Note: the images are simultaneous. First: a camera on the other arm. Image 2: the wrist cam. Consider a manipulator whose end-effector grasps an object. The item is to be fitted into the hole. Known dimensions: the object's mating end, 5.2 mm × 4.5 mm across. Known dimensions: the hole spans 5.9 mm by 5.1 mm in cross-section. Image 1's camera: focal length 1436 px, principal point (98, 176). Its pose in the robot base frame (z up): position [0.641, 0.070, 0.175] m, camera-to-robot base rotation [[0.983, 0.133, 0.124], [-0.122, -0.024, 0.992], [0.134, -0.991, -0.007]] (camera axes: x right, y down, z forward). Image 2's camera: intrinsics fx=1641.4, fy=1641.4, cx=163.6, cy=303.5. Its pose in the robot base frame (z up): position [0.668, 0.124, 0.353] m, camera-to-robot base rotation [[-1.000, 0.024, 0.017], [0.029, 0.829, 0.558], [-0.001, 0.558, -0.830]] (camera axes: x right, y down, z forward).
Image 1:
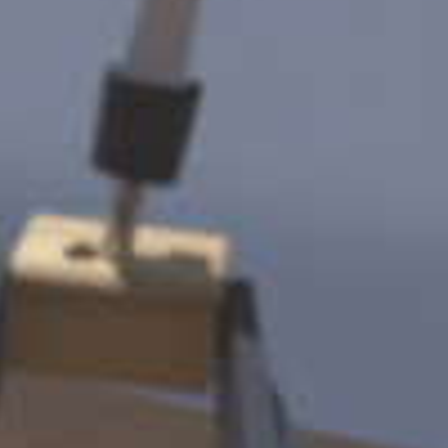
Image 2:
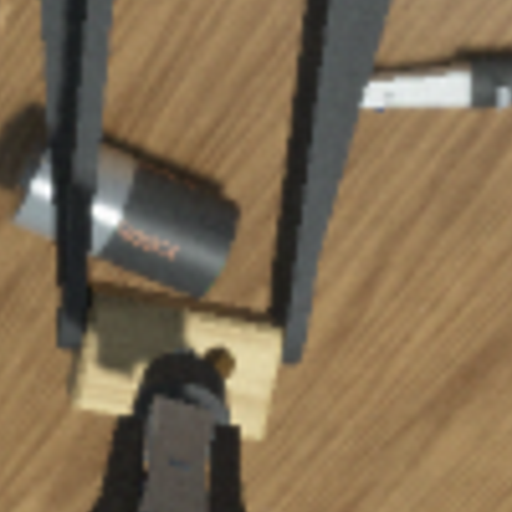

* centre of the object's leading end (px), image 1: (116, 251)
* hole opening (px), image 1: (81, 252)
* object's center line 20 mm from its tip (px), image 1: (147, 109)
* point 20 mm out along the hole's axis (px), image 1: (88, 115)
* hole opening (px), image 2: (217, 363)
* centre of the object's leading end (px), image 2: (186, 361)
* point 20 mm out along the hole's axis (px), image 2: (239, 393)
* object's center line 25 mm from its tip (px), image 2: (179, 424)
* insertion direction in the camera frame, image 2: [-0.11, -0.16, 0.98]
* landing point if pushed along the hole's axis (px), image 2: (185, 360)
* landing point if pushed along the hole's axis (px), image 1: (115, 255)
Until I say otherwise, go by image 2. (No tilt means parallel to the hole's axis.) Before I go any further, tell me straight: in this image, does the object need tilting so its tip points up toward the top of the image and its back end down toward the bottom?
No
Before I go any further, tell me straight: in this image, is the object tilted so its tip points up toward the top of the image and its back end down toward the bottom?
Yes
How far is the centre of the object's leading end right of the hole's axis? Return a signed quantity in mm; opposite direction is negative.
-4.6
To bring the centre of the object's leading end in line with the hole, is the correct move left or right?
right
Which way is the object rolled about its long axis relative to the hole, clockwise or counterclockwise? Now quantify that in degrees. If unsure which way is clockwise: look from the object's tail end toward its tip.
Hard to tell from this view: probably between 21° clockwise and 12° counterclockwise. I'd look again from closer, or from another side.
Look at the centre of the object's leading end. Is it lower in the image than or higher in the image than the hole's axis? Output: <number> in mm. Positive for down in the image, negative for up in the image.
-0.6
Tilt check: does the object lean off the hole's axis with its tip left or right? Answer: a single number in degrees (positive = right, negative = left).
9
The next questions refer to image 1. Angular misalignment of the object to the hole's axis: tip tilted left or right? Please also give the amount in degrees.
9° left
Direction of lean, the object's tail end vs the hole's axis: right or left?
right
